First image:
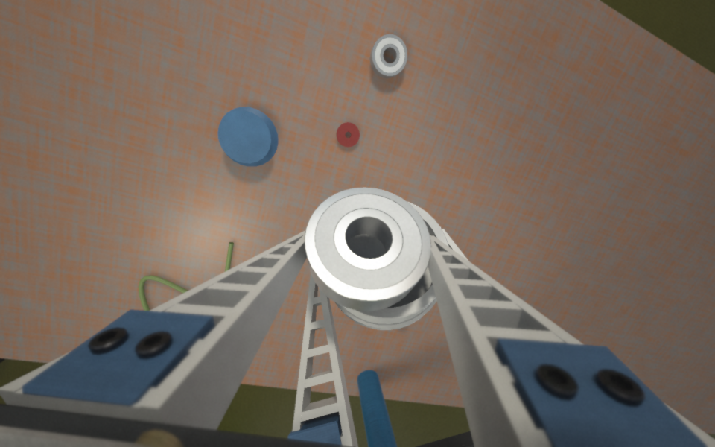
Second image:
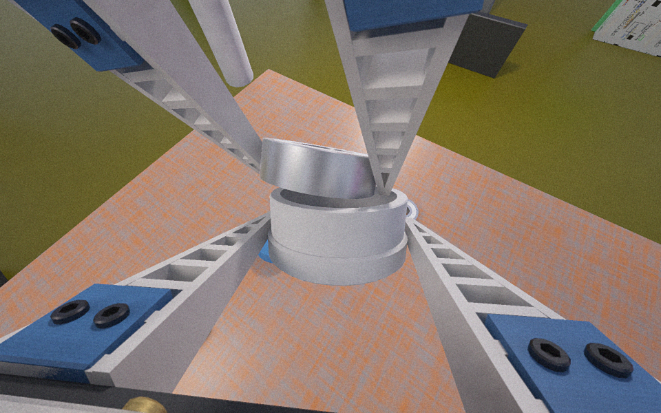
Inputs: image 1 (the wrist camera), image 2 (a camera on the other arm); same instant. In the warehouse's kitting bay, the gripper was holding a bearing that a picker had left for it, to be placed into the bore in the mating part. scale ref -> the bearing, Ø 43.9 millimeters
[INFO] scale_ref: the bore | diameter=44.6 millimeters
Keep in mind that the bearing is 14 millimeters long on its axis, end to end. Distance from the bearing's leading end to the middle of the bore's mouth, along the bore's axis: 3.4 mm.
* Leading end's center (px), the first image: (364, 253)
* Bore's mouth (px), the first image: (384, 250)
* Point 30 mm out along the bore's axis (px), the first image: (386, 213)
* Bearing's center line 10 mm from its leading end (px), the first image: (367, 241)
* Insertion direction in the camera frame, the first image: [0.06, 0.47, 0.88]
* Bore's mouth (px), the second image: (338, 192)
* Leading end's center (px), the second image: (318, 182)
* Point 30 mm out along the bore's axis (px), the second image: (340, 109)
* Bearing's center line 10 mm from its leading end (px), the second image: (322, 157)
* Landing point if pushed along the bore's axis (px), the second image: (318, 191)
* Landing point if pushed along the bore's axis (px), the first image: (365, 256)
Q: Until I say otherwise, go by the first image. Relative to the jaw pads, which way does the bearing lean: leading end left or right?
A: Left
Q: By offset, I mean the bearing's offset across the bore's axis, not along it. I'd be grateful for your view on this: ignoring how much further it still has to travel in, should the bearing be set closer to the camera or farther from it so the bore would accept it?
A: farther
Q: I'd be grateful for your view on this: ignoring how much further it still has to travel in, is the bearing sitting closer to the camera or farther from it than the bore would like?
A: closer
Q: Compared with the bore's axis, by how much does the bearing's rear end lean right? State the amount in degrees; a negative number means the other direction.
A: 8
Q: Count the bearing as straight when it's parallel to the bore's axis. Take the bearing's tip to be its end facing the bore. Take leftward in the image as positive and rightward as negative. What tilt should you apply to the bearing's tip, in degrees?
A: -8°
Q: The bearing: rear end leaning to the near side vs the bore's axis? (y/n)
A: No
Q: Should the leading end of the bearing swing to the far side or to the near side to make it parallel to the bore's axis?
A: Far side
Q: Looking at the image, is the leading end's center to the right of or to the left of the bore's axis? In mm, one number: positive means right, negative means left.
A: -7.6
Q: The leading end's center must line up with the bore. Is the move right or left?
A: Right
